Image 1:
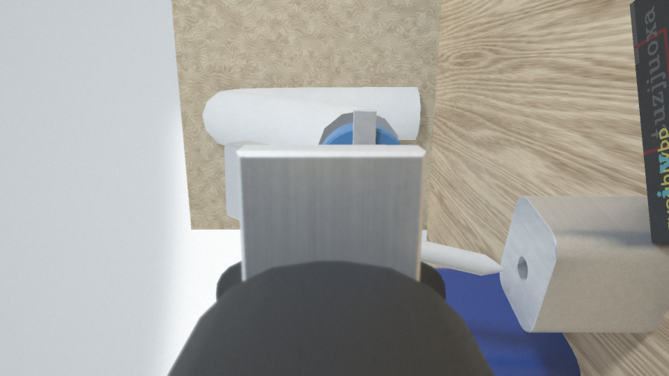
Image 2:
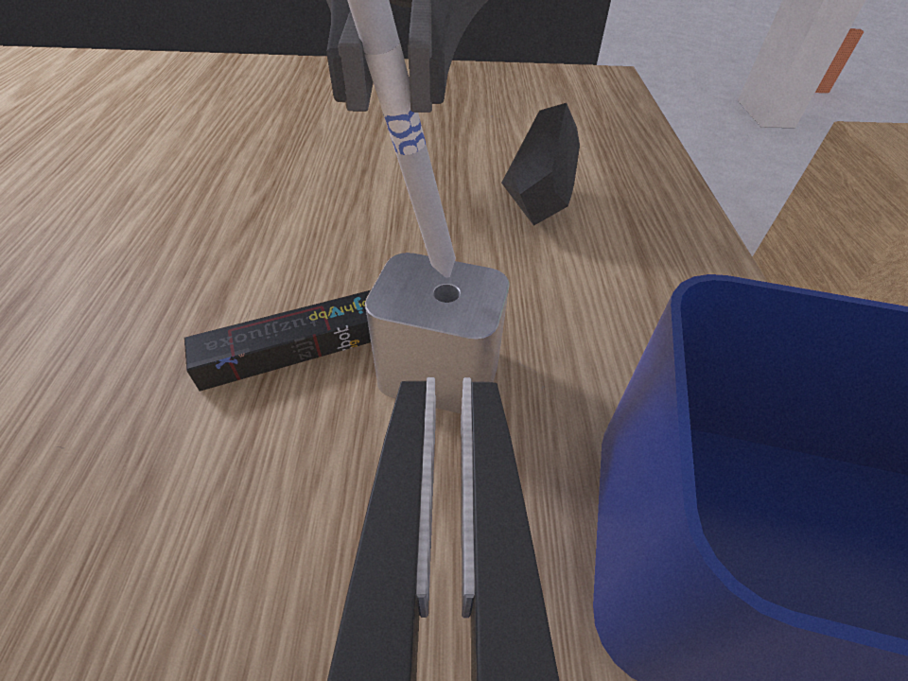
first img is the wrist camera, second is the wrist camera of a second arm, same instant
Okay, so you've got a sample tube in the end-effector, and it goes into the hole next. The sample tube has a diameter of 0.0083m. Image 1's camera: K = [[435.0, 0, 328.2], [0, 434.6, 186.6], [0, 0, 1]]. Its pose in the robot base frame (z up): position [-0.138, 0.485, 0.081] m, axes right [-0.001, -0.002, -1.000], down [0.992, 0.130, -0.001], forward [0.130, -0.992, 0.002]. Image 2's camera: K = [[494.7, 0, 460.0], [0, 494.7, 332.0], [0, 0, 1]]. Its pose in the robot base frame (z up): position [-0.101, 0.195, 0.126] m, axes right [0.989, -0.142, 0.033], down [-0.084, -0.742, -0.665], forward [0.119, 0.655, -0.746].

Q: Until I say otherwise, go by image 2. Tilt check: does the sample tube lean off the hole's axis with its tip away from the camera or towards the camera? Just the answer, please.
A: Away
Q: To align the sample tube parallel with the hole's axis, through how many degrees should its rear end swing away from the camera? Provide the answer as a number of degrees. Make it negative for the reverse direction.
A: 4
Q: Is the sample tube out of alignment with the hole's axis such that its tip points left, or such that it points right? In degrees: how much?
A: Right, 12°
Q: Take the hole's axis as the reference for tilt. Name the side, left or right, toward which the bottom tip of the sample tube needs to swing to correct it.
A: left
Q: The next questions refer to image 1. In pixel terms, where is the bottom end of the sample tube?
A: (501, 269)
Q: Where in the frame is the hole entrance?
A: (522, 268)
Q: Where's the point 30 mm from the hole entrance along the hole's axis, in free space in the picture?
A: (445, 268)
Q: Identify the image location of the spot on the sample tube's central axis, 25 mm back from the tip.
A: (439, 254)
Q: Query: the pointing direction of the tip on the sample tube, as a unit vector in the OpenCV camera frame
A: [0.97, 0.22, -0.02]
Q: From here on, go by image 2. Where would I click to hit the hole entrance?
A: (446, 292)
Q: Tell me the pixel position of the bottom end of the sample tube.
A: (447, 275)
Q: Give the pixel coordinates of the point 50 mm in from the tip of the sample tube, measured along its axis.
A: (409, 144)
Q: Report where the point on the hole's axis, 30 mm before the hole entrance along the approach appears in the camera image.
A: (447, 222)
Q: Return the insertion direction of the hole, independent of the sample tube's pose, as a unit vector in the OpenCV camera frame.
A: [-0.03, 0.67, 0.75]
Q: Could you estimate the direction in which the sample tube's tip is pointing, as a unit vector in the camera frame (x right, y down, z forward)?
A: [0.18, 0.60, 0.78]
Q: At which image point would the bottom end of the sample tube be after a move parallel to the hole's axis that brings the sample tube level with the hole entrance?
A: (447, 292)
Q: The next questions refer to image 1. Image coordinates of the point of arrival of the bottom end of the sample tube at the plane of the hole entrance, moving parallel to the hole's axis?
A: (522, 269)
